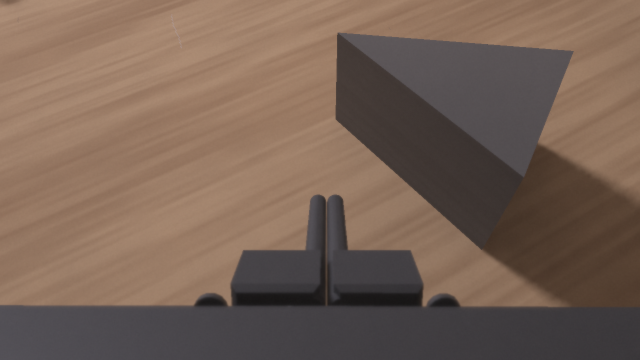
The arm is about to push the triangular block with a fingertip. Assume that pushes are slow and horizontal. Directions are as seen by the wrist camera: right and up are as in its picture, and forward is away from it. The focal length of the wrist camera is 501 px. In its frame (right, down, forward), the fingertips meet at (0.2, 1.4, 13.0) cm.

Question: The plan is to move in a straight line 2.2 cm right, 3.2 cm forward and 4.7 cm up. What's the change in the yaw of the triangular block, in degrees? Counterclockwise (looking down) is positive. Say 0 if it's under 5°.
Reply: -22

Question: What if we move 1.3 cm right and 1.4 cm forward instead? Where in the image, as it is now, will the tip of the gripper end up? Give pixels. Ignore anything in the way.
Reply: (370, 227)

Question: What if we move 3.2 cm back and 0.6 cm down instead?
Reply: (328, 280)
